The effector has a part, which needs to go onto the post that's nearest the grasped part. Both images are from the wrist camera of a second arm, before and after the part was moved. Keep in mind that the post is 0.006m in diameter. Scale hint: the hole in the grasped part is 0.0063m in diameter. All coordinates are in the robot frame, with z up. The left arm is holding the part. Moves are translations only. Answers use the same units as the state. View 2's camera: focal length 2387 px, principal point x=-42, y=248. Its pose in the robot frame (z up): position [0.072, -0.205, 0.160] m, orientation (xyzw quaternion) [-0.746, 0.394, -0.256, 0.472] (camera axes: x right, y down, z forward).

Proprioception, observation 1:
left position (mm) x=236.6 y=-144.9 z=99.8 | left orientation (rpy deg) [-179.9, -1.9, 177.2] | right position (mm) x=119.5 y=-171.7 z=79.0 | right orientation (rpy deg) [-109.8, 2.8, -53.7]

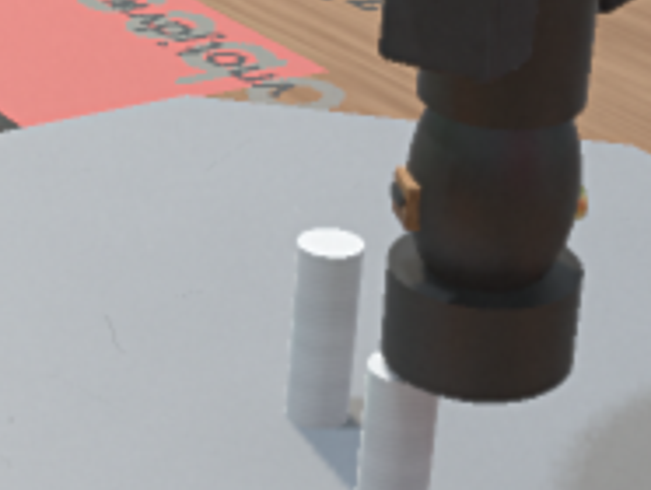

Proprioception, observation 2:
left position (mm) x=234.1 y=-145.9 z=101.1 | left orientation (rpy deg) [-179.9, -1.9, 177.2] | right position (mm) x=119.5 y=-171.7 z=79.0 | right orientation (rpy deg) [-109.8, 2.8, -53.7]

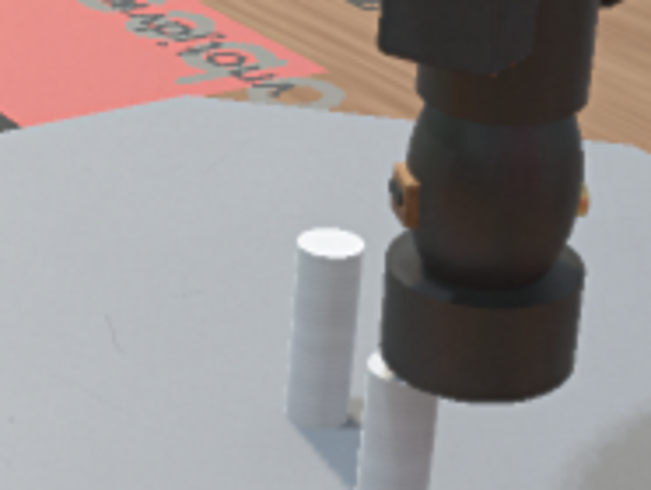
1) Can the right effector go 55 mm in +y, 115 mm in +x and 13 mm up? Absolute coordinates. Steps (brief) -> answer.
Now at x=119.5 y=-171.7 z=79.0
Move by x=115.0 y=55.0 z=13.0
x: 119.5 + 115.0 = 234.5
y: -171.7 + 55.0 = -116.7
z: 79.0 + 13.0 = 92.0
Answer: x=234.5 y=-116.7 z=92.0
